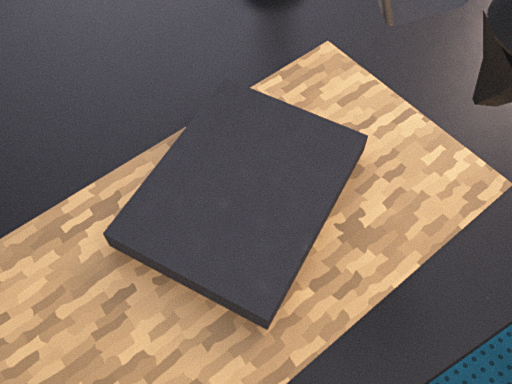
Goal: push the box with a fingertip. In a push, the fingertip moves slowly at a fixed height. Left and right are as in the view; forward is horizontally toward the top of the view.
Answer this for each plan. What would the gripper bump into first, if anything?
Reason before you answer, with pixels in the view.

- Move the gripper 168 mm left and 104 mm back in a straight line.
Path of the gripper's tip: [483, 103] to [227, 244]
Height above the table: 169 mm to 169 mm
Nothing is in the way.
Answer: Nothing
